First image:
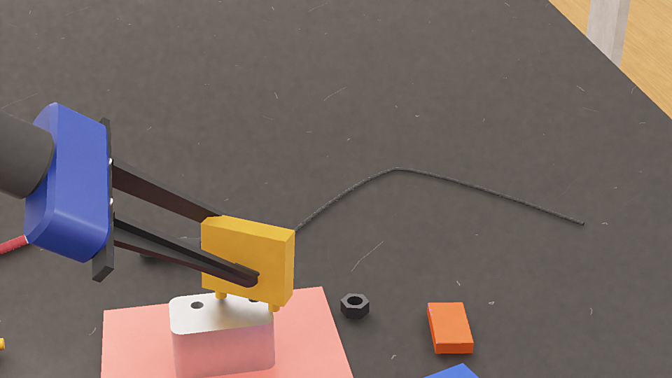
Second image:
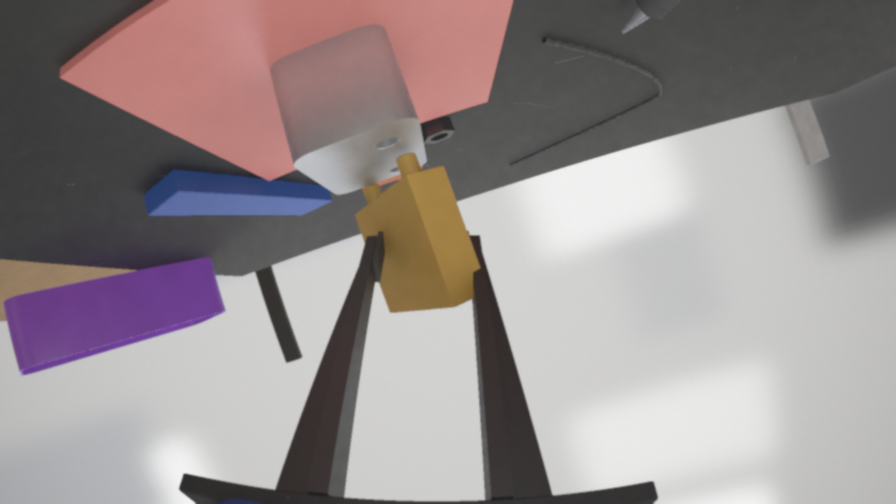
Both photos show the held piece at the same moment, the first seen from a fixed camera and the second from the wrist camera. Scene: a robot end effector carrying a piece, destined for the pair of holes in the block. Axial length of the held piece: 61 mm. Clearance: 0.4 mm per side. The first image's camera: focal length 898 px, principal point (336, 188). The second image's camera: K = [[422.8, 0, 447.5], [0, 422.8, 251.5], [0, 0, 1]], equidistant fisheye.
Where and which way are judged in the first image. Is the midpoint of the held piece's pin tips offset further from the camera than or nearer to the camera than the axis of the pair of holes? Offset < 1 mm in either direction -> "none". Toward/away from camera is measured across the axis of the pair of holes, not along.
Nearer
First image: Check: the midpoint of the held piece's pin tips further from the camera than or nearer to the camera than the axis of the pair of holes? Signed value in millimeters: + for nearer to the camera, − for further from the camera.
4.8
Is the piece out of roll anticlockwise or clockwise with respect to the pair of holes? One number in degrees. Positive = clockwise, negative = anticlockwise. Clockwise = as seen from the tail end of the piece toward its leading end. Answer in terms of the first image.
30.7
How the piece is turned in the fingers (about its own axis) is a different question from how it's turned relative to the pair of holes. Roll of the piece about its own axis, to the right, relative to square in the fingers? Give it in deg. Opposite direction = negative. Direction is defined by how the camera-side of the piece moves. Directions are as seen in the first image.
-31.5
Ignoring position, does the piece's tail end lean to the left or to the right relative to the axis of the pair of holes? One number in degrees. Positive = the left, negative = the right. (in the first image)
-2.6
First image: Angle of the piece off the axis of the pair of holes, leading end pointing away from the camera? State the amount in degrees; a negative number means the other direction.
-0.5
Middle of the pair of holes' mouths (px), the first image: (226, 301)
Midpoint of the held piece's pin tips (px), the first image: (247, 303)
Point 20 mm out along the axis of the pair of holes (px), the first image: (224, 277)
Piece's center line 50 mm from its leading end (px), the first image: (247, 241)
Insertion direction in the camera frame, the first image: [0.00, 0.89, 0.46]
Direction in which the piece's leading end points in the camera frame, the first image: [-0.05, 0.89, 0.45]
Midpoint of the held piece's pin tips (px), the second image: (386, 172)
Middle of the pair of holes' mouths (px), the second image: (394, 157)
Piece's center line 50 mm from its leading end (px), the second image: (424, 280)
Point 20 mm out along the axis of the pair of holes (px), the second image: (410, 203)
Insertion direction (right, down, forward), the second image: [-0.33, -0.94, 0.03]
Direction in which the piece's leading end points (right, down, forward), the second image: [-0.34, -0.94, -0.02]
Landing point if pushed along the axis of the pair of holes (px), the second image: (385, 170)
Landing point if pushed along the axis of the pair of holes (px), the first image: (247, 304)
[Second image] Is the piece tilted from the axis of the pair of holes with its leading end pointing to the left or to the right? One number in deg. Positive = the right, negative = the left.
-0.5
